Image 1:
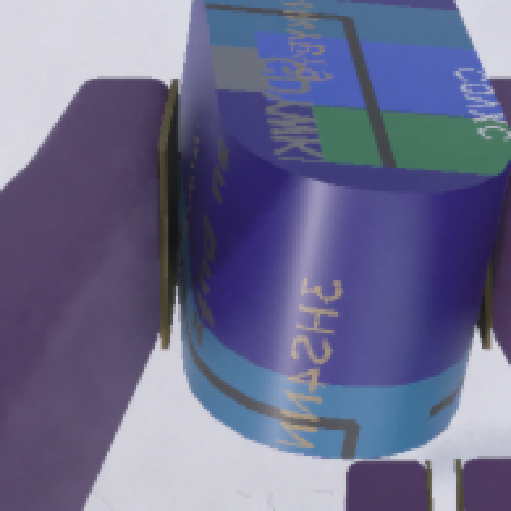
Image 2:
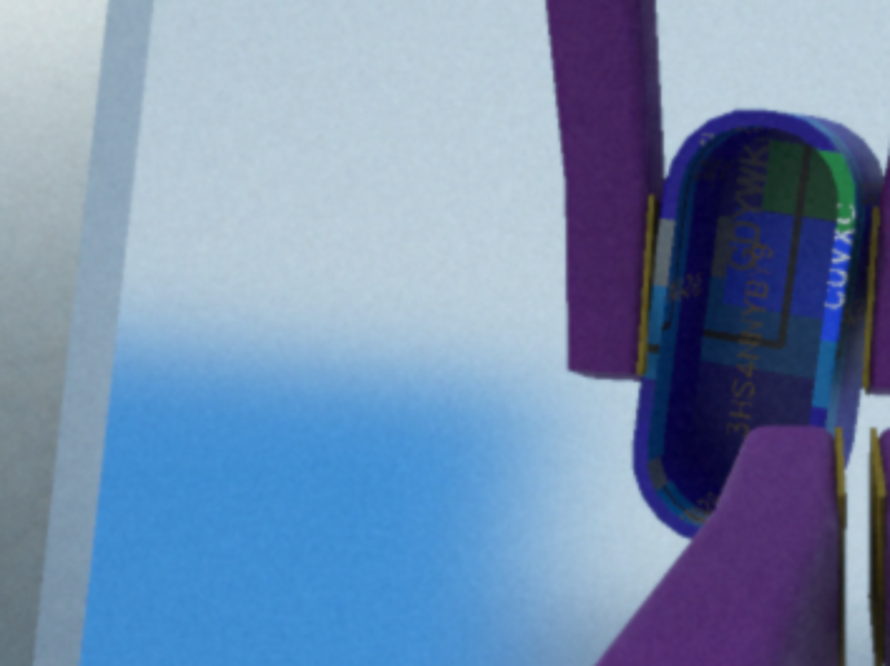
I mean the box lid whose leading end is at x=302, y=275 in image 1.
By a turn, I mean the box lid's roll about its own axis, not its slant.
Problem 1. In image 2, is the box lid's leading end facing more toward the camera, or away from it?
Toward
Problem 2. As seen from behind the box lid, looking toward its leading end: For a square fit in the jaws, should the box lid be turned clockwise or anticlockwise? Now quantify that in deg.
Clockwise, 5°
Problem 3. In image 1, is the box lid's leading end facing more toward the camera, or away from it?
Away
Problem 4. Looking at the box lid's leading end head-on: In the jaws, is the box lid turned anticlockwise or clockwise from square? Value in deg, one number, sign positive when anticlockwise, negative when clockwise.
-5
